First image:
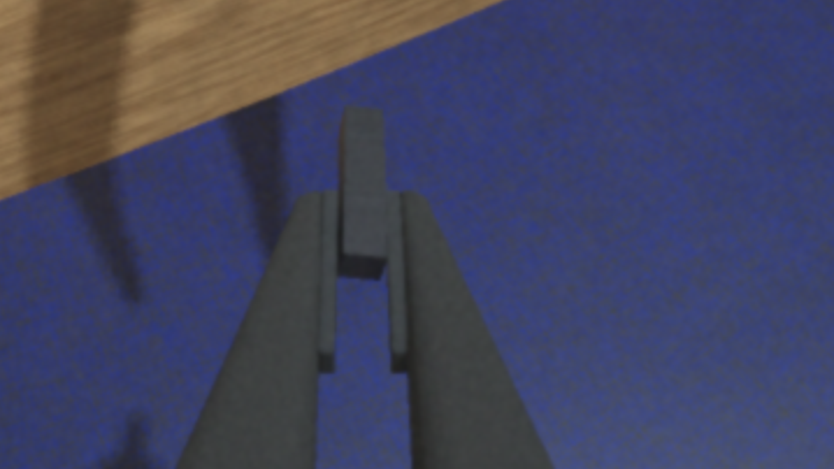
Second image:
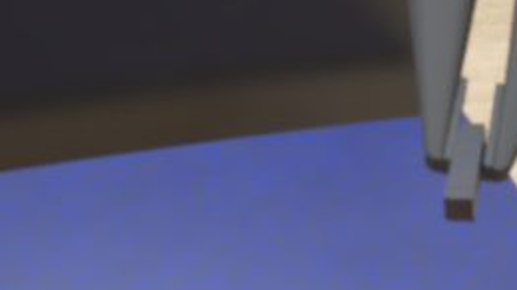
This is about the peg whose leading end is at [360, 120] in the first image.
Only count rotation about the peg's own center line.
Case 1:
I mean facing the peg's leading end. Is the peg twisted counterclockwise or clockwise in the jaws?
Counterclockwise
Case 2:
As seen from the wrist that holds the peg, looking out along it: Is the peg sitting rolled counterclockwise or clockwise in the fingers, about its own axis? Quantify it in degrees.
Clockwise, 10°
